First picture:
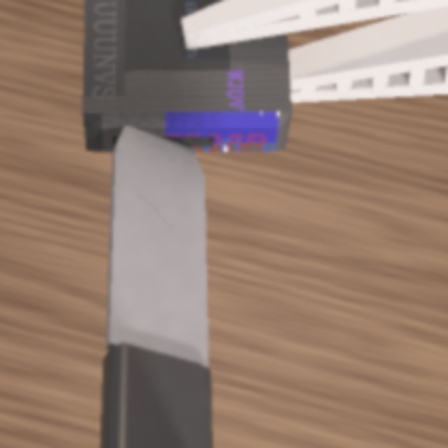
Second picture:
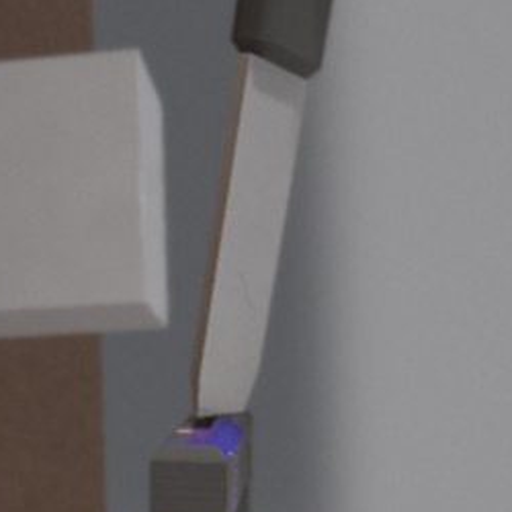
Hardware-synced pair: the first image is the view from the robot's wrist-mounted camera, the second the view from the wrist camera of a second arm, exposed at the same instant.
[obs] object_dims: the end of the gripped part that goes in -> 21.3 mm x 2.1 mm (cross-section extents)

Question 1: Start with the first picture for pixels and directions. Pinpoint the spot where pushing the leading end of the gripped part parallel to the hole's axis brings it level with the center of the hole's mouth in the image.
(159, 136)

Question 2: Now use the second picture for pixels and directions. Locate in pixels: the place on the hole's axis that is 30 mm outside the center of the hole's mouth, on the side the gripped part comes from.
(209, 250)

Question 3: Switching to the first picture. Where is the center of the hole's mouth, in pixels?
(163, 141)

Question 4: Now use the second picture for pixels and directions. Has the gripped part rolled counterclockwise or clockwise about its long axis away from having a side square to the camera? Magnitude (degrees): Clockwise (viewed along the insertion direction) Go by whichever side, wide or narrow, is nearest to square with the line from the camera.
Clockwise, 30°

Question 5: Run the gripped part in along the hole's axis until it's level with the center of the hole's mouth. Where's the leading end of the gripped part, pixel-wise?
(218, 417)

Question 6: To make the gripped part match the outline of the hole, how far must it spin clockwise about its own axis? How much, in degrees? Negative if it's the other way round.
-24

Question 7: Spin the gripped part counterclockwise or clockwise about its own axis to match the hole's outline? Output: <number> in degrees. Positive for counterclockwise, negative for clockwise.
+24

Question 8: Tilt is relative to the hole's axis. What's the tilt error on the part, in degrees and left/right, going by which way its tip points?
9° left

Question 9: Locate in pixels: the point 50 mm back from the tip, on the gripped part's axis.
(265, 128)

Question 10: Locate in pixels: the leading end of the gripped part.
(218, 413)

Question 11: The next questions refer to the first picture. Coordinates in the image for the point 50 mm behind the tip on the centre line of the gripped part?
(157, 319)

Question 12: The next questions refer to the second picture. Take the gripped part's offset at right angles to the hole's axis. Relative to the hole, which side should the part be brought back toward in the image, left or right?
Left

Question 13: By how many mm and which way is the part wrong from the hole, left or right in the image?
2.0 mm right

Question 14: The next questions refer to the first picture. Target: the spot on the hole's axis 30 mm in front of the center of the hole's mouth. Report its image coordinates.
(163, 258)

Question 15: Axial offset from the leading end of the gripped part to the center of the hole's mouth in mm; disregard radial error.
0.8 mm

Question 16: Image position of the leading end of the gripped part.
(159, 139)

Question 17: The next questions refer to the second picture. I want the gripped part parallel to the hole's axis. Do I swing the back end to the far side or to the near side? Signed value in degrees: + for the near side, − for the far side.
-1

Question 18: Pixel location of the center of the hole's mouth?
(208, 418)

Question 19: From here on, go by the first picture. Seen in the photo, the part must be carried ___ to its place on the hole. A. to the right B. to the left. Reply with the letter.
A

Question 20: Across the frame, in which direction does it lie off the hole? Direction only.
left
